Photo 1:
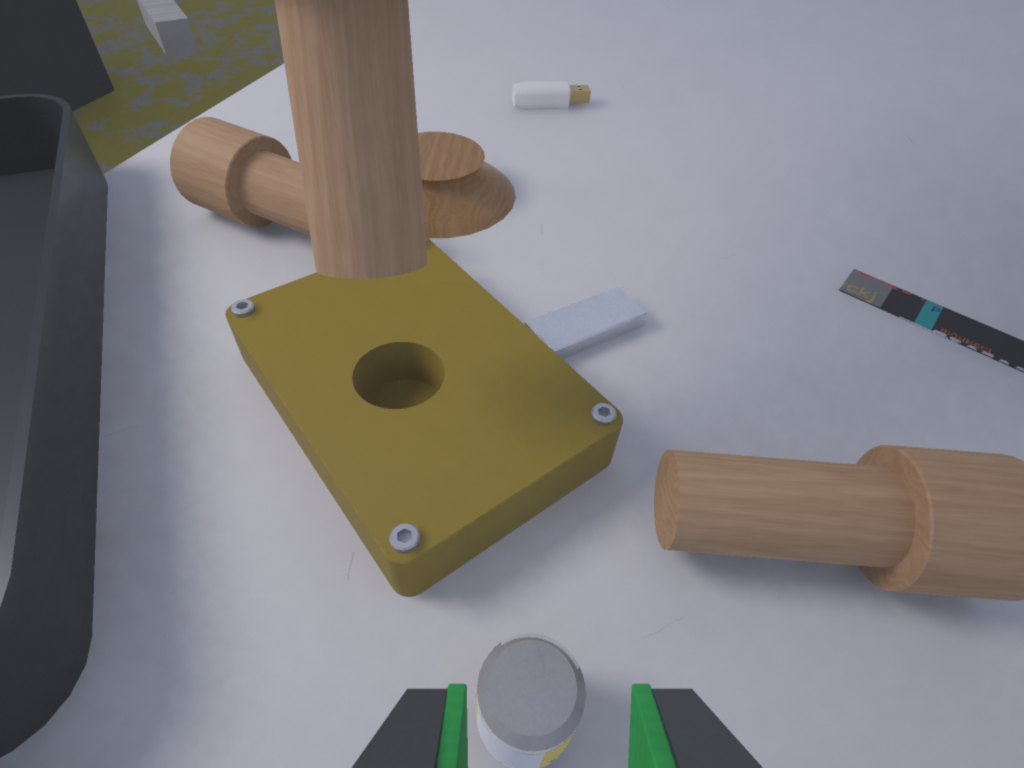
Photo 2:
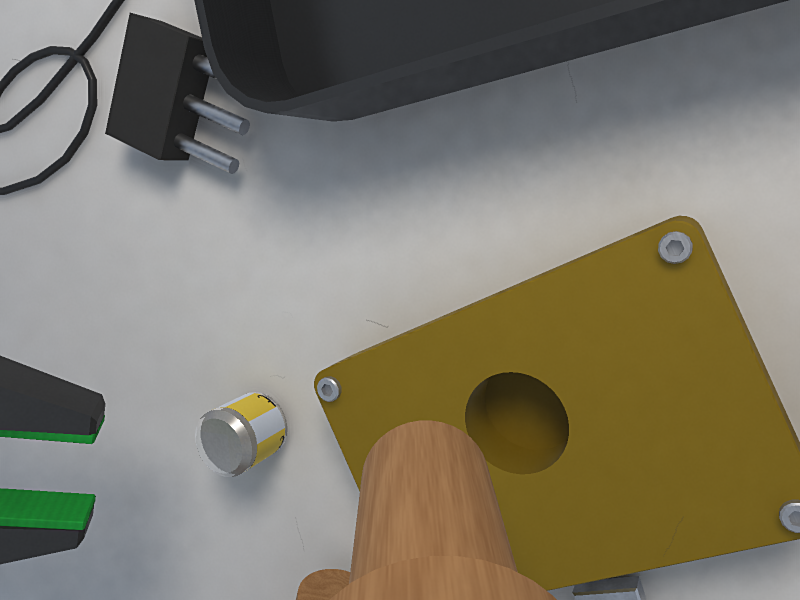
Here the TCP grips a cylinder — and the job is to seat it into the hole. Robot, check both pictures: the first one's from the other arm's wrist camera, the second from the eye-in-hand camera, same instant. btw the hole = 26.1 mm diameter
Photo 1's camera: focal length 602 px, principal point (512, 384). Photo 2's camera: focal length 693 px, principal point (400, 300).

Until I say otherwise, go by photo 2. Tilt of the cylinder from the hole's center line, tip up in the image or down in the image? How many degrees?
up, 1 degree
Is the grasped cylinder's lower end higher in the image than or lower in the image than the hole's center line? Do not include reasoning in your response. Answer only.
higher
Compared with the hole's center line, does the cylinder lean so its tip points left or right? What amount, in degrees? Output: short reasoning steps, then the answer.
Tip at (425, 480)
30 mm back along its center line: (432, 571)
If it were straight, that would be at (351, 558)
The difference has a component of 75.9 px right
At about 6.17 px/mm, that's 75.9 / 6.17 = 12.3 mm
Its back end leans asin(12.3 / 30) = 24° that way, so its tip points left
Final answer: left, 24 degrees
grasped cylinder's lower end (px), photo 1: (372, 265)
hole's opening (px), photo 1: (398, 373)
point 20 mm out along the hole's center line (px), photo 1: (391, 321)
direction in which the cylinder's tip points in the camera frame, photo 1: [0.02, 0.91, 0.41]
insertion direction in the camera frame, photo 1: [-0.05, 0.67, 0.74]
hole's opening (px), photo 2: (515, 423)
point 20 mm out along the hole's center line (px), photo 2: (491, 453)
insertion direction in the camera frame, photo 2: [0.41, -0.17, 0.90]
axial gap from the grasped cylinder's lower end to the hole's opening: 43.0 mm
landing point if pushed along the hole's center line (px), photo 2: (490, 410)
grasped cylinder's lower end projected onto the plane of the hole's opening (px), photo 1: (391, 391)
